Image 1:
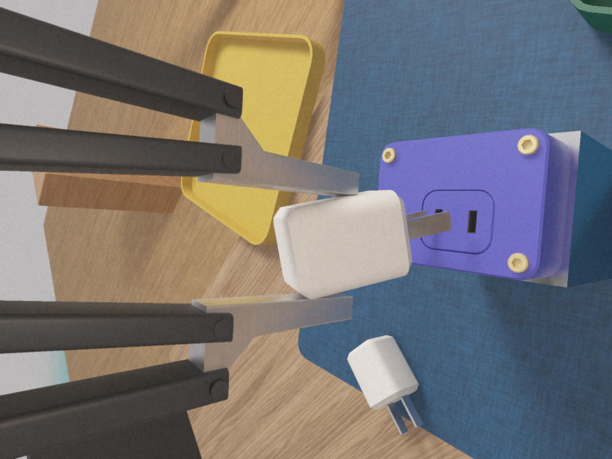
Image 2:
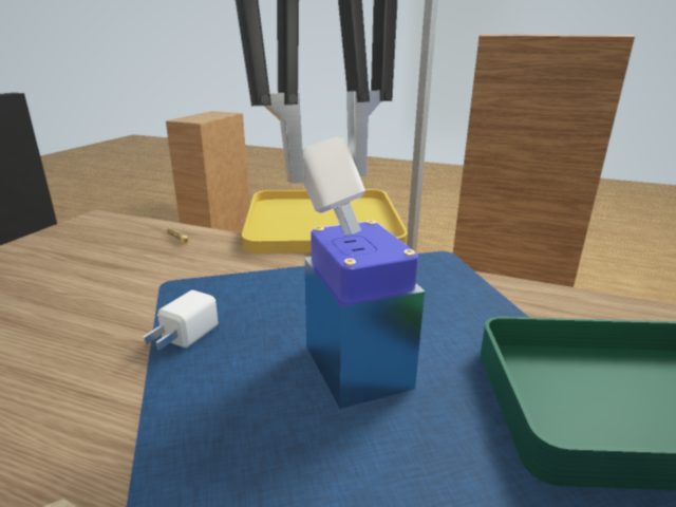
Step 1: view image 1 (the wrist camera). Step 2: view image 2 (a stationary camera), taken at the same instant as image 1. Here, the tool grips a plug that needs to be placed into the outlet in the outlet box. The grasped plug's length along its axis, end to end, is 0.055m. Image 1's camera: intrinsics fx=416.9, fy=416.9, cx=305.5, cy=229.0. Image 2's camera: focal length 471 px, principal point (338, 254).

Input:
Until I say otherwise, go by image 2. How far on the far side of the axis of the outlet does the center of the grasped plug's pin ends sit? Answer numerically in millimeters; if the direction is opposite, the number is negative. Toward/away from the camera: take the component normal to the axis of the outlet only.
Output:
2.4
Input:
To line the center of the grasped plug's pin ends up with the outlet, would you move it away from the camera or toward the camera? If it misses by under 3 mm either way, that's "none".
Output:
none
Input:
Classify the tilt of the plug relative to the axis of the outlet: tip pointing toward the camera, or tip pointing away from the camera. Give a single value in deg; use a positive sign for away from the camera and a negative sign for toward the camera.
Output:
-18
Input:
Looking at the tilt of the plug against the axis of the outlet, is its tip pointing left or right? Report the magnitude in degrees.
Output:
Right, 23°
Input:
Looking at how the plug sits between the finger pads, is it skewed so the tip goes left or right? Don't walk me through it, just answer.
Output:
Right
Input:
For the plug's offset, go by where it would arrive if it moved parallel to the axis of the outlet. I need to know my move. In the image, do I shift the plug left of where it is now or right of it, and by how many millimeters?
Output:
Right of it, 0.9 mm
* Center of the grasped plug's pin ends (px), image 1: (438, 219)
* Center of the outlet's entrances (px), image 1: (454, 220)
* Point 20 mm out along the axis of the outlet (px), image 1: (423, 218)
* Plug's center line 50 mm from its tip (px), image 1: (301, 249)
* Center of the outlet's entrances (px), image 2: (354, 245)
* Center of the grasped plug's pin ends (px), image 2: (352, 234)
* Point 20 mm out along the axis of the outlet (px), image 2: (354, 213)
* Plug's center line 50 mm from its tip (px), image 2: (320, 154)
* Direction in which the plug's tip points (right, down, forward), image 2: [0.37, 0.92, 0.09]
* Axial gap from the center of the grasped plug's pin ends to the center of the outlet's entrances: 6.2 mm
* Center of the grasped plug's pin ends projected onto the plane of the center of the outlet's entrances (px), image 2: (352, 243)
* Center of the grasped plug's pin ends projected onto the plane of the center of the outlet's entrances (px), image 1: (448, 220)
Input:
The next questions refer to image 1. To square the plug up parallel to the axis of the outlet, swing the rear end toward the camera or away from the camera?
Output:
Toward
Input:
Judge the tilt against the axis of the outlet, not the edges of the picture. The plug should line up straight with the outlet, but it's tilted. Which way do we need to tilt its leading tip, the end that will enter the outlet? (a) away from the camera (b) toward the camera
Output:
a
